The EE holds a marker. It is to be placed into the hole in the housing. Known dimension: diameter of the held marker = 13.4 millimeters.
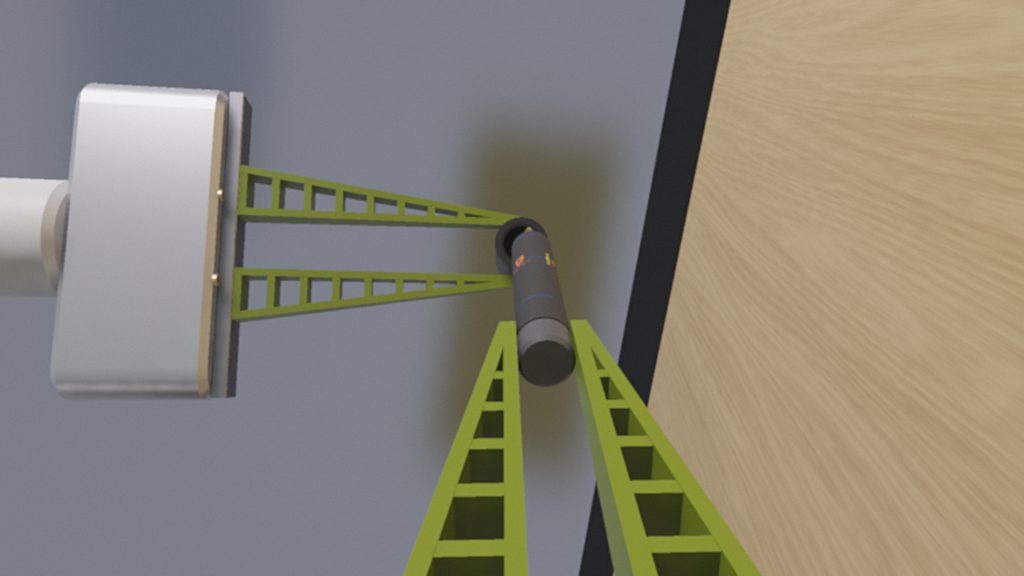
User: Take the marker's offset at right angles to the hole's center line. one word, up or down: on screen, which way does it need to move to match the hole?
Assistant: up

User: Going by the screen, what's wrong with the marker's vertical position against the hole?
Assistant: It's low

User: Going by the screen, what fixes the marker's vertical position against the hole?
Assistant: Bring it higher

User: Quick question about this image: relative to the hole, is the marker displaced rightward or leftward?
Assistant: It's displaced rightward.

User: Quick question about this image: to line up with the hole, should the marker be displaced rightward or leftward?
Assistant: It should be displaced leftward.

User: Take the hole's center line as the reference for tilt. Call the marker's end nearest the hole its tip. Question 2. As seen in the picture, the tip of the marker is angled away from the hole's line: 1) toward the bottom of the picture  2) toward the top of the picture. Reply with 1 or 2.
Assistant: 2
